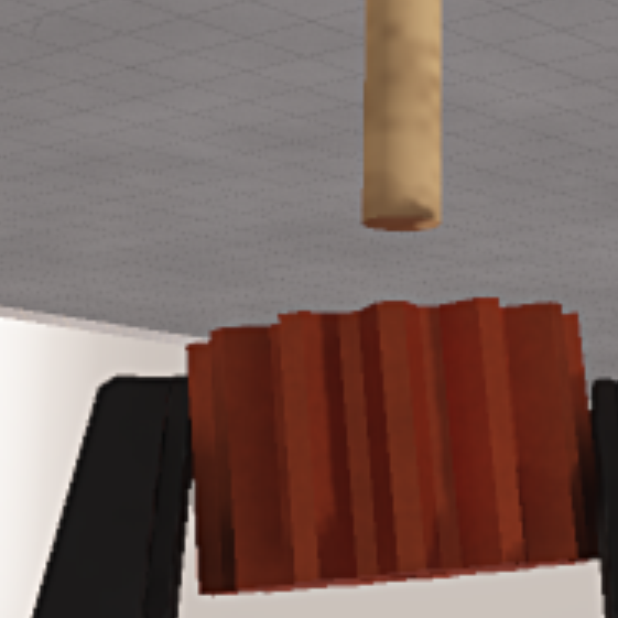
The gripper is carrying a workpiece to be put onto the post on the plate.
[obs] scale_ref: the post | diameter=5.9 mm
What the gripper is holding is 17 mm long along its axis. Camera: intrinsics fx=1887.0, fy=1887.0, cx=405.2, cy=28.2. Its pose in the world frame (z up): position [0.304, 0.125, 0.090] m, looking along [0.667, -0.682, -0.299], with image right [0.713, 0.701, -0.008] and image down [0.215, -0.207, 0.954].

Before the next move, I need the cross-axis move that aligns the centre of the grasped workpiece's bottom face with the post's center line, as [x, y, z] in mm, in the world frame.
[0.6, 1.2, 0.0]
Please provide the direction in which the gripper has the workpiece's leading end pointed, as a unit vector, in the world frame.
[-0.07, -0.07, -1.00]
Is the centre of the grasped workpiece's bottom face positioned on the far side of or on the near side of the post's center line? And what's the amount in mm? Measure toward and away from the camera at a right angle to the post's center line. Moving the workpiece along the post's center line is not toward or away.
0 mm
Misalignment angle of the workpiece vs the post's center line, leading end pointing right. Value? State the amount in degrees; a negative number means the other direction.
-5
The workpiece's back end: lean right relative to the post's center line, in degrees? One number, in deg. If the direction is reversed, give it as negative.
5
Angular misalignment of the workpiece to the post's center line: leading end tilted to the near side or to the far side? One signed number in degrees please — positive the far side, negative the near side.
0
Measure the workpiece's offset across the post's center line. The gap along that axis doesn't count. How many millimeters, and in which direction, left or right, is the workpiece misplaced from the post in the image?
1 mm, left
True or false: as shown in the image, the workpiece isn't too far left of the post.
False
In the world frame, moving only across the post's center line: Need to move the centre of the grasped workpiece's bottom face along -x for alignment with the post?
no
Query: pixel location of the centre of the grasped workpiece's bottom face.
(382, 333)
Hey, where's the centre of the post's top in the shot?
(401, 223)
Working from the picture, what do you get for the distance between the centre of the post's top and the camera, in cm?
14.2 cm
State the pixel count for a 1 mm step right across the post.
13.3
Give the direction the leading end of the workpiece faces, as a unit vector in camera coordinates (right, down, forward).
[-0.09, -0.95, 0.30]
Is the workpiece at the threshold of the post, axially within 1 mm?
no
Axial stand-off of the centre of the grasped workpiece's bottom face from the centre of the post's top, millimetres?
8 mm
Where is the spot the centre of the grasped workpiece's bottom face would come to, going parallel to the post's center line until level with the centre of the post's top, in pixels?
(384, 224)
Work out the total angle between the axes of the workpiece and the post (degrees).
5 deg
